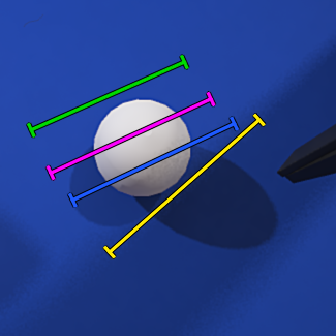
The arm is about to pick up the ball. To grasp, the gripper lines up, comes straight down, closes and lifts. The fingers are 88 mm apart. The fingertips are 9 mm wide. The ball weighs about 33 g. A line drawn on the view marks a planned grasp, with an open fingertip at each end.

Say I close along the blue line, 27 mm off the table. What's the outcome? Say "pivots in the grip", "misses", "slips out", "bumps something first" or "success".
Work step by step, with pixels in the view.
Open fingertips: [72, 200] and [234, 123]
Way in: clear.
The fingers overlap it by 20 mm from their tips.
Width at the pads: 44 mm
Once gripped, the pads press on it about 15° from head-on.
Weight: about 33 g
Center of mass: [141, 148], 9 mm horizontally from the middle of where it's gripped
The pads can hold that.
Answer: success
